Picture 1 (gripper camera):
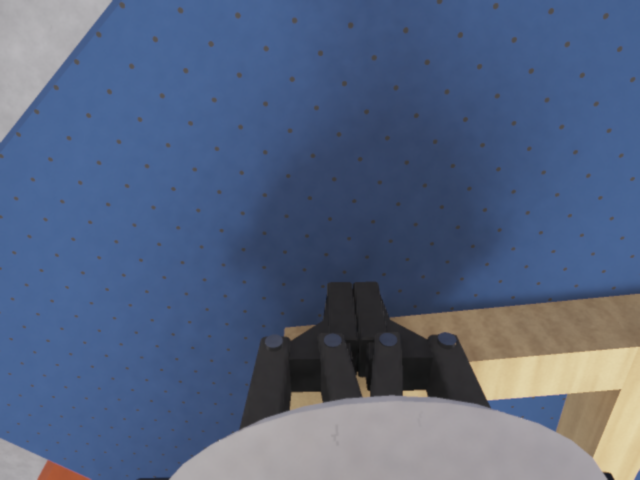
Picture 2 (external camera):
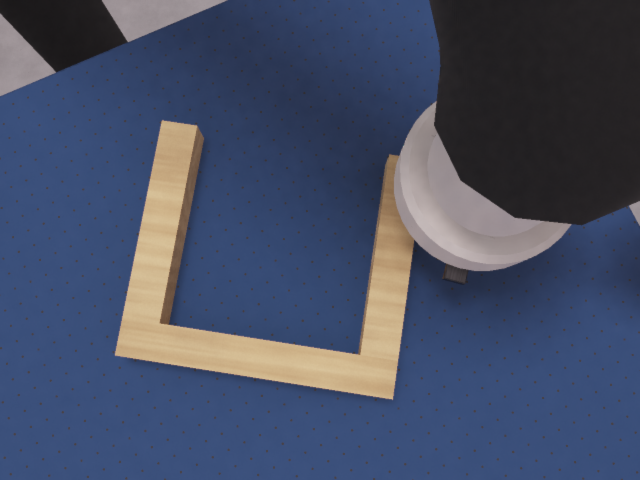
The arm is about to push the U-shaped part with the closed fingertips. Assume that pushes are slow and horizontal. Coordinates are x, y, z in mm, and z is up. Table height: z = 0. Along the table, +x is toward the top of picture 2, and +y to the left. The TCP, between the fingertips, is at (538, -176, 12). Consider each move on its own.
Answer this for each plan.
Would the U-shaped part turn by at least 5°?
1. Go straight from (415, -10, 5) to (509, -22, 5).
Yes
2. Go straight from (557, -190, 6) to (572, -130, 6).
Yes
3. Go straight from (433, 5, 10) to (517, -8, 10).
Yes
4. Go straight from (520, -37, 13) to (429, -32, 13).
Yes
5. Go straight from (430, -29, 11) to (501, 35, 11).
Yes
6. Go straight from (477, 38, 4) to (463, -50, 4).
Yes
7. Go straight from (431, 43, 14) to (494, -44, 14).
Yes
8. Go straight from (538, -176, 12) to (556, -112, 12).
Yes
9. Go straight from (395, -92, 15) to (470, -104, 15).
Yes
